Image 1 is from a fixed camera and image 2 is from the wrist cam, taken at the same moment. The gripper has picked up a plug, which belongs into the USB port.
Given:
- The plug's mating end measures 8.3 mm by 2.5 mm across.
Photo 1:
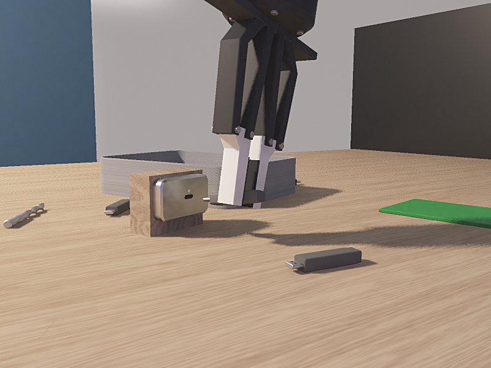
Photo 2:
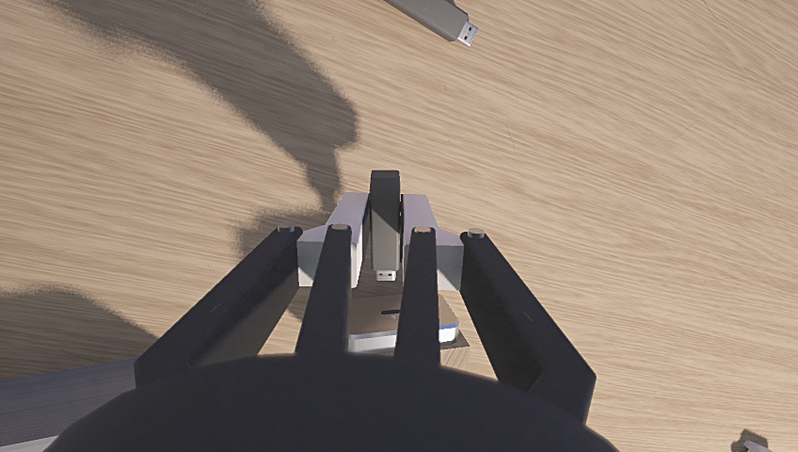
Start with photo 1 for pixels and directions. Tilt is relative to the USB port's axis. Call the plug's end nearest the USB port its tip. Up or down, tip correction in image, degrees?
Up 10°

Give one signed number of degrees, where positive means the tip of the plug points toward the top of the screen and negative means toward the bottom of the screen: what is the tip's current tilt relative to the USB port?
-10

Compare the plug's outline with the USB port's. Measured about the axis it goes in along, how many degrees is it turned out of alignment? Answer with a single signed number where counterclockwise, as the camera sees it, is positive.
-14 degrees

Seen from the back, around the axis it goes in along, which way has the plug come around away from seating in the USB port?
Clockwise

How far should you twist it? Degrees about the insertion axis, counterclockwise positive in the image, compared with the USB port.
+14

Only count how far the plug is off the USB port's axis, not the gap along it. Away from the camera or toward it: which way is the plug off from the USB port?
away
